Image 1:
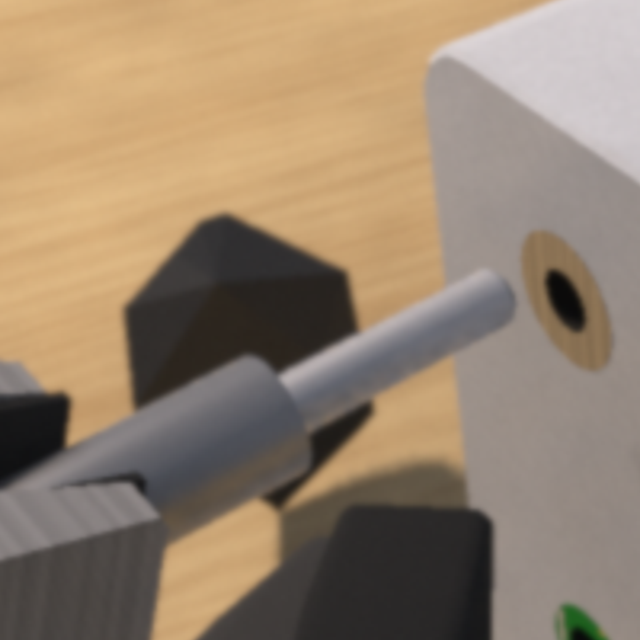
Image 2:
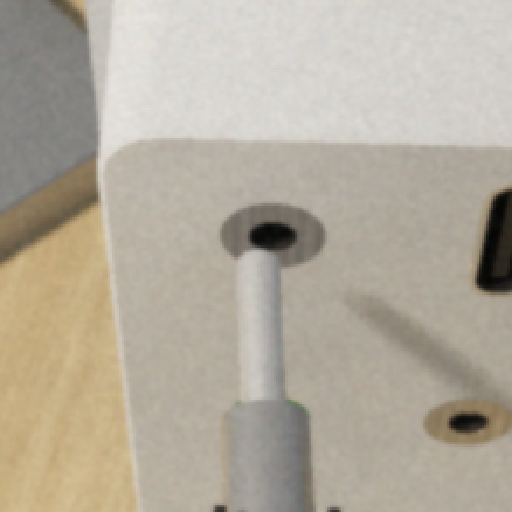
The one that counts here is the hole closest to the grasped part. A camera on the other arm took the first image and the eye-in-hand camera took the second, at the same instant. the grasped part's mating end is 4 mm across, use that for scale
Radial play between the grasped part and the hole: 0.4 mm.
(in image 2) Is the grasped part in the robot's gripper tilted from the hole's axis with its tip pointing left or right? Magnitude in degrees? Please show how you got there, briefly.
Tip at (258, 258)
20 mm back along its center line: (265, 442)
If it were straight, that would be at (252, 443)
The difference has a component of 13.3 px right
At about 11.42 px/mm, that's 13.3 / 11.42 = 1.2 mm
Its rear end leans asin(1.2 / 20) = 3° that way, so its tip points left
Answer: left, 3°
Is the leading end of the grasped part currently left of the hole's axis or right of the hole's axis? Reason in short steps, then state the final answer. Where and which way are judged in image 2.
Tip at (258, 258), hole at (272, 236)
Gap along the axis ≈ 4.0 mm
Pushed straight in, it lands at (259, 224)
Its miss has a component of 14.1 px left
Scale that way ≈ 10.46 px/mm
Offset = 14.1 / 10.46 = 1.3 mm
Answer: left
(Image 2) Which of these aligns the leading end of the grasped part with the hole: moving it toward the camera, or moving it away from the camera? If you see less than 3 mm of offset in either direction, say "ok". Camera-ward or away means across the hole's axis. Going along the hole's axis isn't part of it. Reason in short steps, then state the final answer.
Image 2: tip at (258, 258), hole at (272, 236)
Image 1: tip at (502, 292), hole at (565, 300)
Let g be the gap along the axis, d the offset away from image 2's camera, and s the offset to the right in image 2
s ≈ -1.3 mm
In image 2 it looks 2.1 mm out along the axis: 0.8 g + 0.6 d = 2.1
In image 1 it looks -2.3 mm across the axis (down is positive): 0.74 d + 0.67 s = -2.3
Solving: g = 4.1 mm, d = -1.9 mm
Answer: ok
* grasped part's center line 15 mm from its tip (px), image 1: (314, 393)
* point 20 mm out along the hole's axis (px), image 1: (308, 427)
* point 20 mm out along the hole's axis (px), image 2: (268, 414)
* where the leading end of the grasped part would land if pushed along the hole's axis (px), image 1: (552, 269)
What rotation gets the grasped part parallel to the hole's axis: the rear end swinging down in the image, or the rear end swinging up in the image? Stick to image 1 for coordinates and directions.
up
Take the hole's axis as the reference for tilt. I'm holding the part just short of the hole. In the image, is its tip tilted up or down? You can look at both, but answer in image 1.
Up
